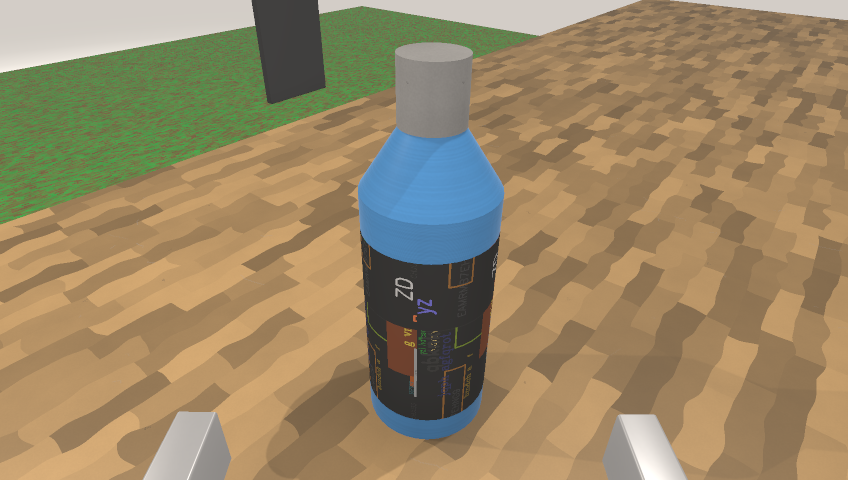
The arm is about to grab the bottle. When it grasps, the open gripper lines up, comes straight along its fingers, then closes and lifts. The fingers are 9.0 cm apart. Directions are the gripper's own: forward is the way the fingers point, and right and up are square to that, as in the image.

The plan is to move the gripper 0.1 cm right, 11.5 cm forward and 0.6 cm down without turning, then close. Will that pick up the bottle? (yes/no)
yes

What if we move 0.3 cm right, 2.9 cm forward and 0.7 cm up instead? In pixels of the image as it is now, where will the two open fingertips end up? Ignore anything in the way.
[263, 327] and [592, 329]

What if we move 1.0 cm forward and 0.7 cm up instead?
[232, 382] and [602, 385]

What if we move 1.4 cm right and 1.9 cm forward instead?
[300, 374] and [640, 376]

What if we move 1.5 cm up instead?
[210, 393] and [623, 396]
